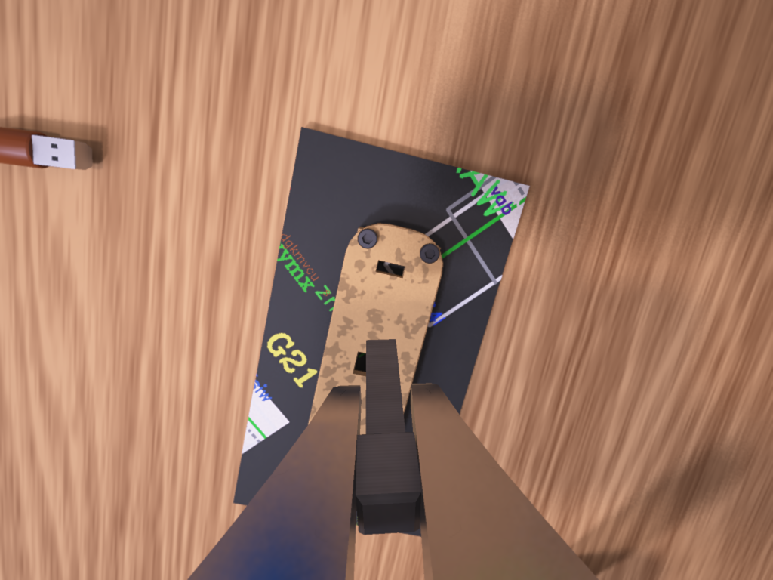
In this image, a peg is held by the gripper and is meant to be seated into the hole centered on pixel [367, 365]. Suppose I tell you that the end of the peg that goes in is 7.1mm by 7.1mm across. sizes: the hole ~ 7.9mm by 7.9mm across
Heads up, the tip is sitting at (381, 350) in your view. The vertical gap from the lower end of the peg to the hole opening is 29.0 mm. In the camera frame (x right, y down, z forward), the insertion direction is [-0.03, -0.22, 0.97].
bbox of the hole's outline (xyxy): [352, 351, 381, 378]
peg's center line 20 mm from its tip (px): (384, 415)
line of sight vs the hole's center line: 24 degrees
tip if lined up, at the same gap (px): (362, 413)
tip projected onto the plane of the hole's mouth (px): (381, 315)
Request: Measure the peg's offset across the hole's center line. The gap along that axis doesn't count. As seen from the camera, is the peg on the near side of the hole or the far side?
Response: near
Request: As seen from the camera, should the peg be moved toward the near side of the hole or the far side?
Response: far
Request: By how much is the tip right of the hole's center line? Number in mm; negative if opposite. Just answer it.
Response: 3.7
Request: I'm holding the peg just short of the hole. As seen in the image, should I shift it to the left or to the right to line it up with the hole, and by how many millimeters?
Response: To the left, 3.7 mm
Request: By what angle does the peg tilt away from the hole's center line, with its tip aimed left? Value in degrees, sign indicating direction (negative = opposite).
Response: 3
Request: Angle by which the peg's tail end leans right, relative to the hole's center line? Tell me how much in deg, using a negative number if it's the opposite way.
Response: 3
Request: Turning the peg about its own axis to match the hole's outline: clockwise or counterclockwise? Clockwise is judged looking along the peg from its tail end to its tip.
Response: clockwise
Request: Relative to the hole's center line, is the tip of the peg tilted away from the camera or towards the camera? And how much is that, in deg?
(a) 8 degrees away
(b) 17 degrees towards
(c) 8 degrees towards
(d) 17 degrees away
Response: b
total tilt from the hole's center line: 17 degrees
